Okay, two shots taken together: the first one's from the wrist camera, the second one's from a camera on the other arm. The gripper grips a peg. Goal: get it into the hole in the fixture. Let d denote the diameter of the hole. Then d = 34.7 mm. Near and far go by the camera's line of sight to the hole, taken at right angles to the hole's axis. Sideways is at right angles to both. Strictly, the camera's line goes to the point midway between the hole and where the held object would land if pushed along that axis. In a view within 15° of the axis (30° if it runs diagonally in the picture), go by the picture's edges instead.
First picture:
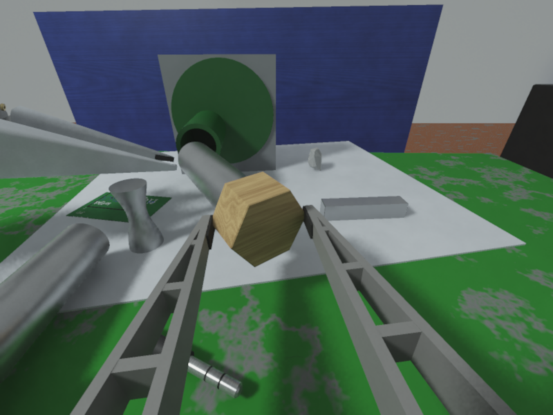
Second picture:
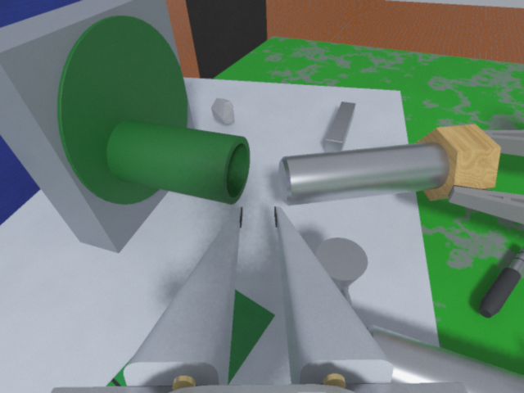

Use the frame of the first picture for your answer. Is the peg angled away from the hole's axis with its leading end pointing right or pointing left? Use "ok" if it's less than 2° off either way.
Left

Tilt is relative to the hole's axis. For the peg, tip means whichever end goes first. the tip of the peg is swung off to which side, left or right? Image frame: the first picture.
left

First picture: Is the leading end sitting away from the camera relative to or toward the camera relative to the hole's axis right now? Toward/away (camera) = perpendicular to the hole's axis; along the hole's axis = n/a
Away

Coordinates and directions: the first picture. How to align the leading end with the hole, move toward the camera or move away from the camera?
Toward

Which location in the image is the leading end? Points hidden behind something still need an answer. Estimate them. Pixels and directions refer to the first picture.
[194, 158]

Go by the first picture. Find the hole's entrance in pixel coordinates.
[198, 146]

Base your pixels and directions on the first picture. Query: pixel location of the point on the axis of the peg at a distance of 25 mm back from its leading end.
[204, 167]

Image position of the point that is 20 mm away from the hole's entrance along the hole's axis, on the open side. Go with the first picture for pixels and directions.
[195, 152]

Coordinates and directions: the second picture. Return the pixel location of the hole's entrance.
[238, 170]

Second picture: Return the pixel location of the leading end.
[282, 181]

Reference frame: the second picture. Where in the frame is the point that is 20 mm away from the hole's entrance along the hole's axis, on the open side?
[268, 176]

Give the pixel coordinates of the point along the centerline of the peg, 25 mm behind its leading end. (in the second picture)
[322, 177]

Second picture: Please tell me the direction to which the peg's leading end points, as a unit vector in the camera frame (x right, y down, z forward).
[-0.99, 0.11, -0.10]

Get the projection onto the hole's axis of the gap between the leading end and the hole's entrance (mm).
29.1

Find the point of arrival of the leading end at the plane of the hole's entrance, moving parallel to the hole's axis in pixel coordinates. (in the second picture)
[238, 173]

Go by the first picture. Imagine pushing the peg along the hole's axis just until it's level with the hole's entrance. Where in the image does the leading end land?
[199, 148]

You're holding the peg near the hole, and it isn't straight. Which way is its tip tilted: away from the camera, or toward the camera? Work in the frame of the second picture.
toward
